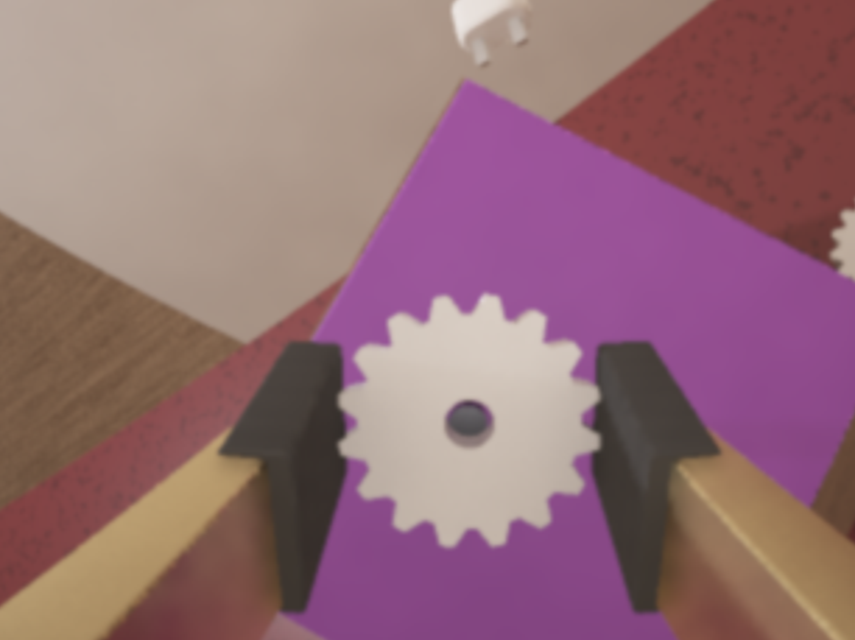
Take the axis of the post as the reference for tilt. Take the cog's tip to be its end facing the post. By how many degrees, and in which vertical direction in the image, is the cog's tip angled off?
4° up
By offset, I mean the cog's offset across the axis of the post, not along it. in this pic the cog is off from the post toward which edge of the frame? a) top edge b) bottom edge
a
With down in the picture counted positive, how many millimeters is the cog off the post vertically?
-3 mm
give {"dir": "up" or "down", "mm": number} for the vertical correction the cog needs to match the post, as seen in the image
{"dir": "down", "mm": 3}
